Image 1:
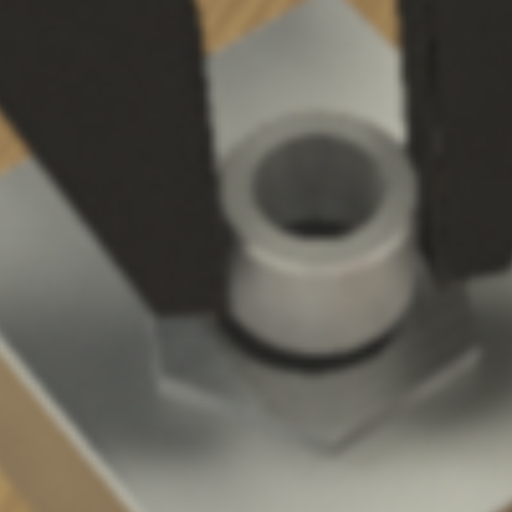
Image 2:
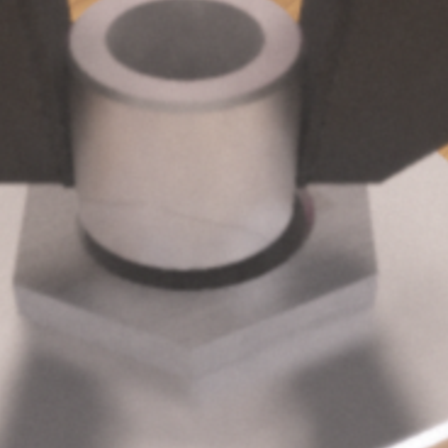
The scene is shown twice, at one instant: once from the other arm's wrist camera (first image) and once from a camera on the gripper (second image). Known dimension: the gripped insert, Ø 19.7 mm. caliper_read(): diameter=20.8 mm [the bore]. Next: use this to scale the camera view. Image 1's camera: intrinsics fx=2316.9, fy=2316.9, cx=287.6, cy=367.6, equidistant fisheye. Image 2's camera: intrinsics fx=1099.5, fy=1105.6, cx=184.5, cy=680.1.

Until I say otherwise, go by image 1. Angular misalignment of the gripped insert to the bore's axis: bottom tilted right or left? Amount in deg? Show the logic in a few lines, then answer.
Bottom at (317, 270)
10 mm back along its center line: (318, 212)
If it were straight, that would be at (322, 213)
The difference has a component of 4.8 px left
At about 10.26 px/mm, that's 4.8 / 10.26 = 0.5 mm
Its rear end leans asin(0.5 / 10) = 3° that way, so its bottom points right
So: Right, 3°
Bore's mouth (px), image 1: (308, 282)
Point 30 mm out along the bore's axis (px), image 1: (325, 99)
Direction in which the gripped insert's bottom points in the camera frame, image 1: [0.00, 0.53, 0.85]
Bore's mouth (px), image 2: (195, 214)
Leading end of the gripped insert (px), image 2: (185, 199)
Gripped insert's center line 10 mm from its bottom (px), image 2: (185, 90)
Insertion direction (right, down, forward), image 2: [0.05, 0.55, 0.83]
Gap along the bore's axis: 1.7 mm
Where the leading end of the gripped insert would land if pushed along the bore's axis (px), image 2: (185, 215)
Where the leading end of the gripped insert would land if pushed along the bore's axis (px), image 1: (316, 279)
